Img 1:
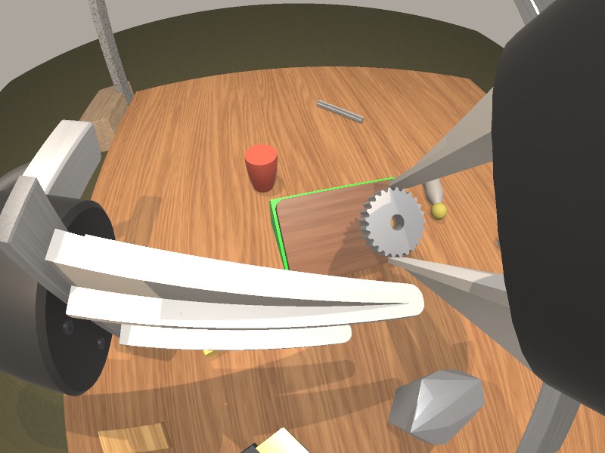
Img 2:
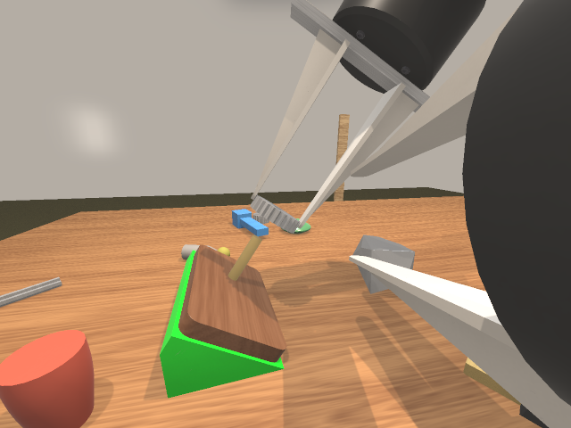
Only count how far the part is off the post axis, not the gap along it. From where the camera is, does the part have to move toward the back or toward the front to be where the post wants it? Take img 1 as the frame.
back
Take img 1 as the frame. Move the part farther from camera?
Yes
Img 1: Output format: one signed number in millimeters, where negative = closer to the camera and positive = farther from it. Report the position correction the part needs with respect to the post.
10.3
